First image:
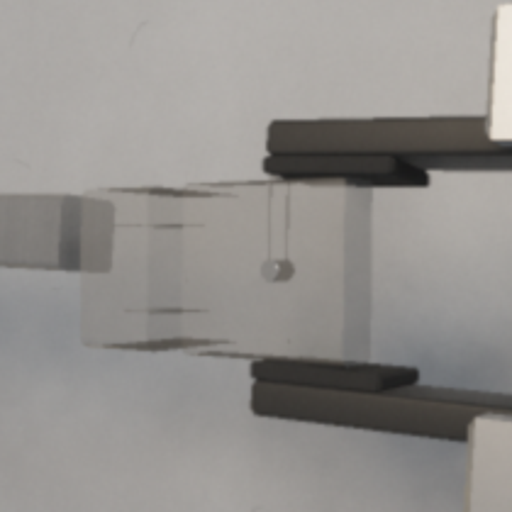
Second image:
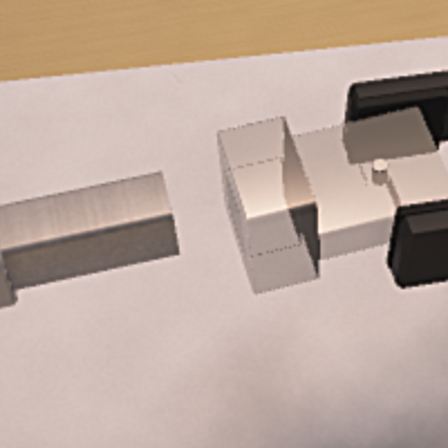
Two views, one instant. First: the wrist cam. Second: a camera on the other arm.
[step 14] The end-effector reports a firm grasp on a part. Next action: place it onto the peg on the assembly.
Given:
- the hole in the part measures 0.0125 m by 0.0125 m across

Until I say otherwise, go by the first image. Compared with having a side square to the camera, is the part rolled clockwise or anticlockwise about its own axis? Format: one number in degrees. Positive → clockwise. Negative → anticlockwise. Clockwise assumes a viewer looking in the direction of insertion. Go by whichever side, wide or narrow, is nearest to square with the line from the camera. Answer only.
-1

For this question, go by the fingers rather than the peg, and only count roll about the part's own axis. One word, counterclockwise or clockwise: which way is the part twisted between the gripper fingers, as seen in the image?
counterclockwise

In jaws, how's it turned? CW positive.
-3°

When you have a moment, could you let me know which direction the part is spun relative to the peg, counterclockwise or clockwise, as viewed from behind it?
Counterclockwise

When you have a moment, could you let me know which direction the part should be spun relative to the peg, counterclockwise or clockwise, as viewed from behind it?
Clockwise

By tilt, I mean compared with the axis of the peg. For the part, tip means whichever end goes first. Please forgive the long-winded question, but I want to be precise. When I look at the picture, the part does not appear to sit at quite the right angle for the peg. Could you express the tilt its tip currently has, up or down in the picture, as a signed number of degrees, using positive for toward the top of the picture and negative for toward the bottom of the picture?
-2°

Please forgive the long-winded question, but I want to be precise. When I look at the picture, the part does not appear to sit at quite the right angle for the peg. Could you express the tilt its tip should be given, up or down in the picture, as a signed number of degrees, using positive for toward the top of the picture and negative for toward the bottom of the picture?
+2°

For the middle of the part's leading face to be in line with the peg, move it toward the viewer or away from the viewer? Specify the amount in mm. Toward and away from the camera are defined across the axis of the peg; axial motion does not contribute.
Away, 1.6 mm
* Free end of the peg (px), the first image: (87, 234)
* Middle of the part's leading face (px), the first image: (133, 267)
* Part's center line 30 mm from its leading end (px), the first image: (303, 270)
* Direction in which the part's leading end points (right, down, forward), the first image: [-0.86, -0.01, 0.51]
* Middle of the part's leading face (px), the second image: (235, 214)
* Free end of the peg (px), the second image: (171, 213)
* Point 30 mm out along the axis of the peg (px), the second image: (330, 178)
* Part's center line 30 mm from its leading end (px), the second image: (394, 176)
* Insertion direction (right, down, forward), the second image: [-0.97, 0.22, -0.09]
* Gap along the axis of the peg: 11.1 mm
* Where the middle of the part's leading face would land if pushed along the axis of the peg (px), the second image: (175, 227)
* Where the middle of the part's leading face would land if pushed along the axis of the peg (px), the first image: (79, 264)
